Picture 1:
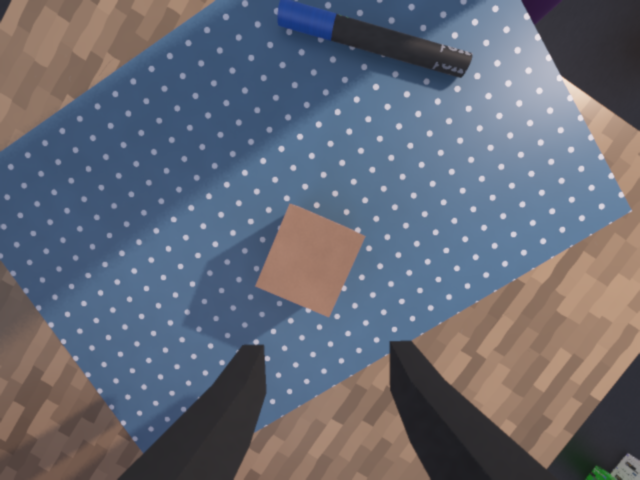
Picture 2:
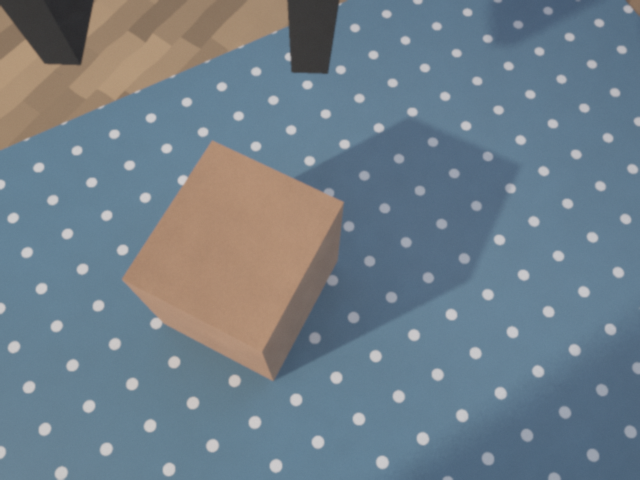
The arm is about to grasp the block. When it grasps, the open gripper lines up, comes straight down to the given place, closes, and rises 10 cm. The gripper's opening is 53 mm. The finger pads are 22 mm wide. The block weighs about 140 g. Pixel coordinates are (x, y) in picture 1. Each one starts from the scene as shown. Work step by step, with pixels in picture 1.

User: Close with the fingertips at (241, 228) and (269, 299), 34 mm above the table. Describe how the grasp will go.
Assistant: Way in: clear.
The fingers overlap it by 24 mm from their tips.
They only catch its edge, so the first finger pushes it aside.
Answer: A finger catches its edge, and pushes it aside.

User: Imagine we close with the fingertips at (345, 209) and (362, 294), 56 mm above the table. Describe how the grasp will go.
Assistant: Way in: clear.
The fingers overlap it by 2 mm from their tips.
They meet a corner or a slope.
That's too steep for friction to hold.
Answer: It slips out as the fingers close.
